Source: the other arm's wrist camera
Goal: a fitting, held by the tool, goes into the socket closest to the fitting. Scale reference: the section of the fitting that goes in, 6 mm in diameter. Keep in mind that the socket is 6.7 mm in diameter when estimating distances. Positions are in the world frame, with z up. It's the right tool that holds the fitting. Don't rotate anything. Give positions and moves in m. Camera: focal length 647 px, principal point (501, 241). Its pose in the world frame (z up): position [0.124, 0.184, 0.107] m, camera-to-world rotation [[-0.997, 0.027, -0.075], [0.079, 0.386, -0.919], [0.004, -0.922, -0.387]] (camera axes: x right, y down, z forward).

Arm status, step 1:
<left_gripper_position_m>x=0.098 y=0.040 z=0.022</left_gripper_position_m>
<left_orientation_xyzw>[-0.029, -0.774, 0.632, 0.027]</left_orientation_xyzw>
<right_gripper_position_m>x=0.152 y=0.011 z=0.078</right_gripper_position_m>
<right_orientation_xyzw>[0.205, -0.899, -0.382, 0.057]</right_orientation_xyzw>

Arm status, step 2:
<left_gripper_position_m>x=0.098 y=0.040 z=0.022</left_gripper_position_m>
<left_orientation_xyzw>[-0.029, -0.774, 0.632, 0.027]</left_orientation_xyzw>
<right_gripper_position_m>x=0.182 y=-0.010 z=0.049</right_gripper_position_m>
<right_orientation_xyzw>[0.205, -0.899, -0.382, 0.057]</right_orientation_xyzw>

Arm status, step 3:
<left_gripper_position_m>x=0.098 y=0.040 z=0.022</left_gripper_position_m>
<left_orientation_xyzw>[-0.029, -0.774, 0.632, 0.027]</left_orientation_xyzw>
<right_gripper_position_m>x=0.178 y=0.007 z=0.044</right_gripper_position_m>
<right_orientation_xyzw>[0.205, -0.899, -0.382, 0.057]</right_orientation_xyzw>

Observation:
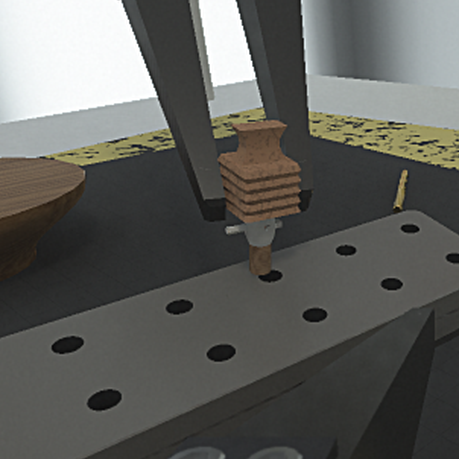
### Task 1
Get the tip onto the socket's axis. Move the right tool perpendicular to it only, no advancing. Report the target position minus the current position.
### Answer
x=-0.003 y=0.001 z=-0.001
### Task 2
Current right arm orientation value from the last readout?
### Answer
[0.205, -0.899, -0.382, 0.057]
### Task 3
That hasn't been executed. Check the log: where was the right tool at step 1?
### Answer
x=0.152 y=0.011 z=0.078
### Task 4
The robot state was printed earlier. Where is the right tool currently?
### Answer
x=0.178 y=0.007 z=0.044
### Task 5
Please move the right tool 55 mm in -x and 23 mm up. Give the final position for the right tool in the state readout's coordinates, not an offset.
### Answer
x=0.123 y=0.007 z=0.067
